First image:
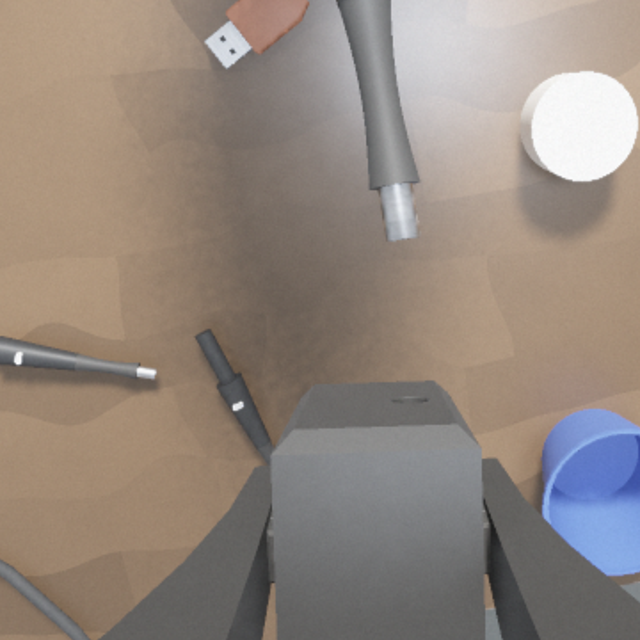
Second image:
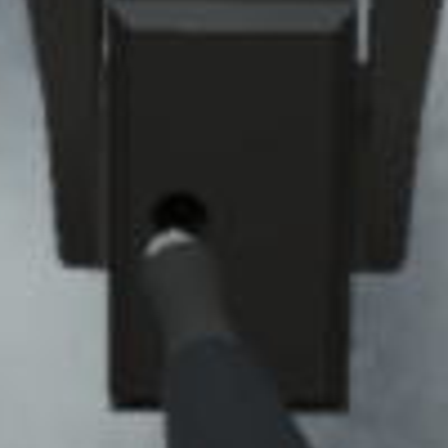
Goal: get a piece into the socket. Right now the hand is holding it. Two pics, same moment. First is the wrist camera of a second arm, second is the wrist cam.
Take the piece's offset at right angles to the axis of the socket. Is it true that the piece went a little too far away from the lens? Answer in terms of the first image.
No
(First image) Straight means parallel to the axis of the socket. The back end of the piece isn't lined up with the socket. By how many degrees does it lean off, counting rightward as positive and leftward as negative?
-8°
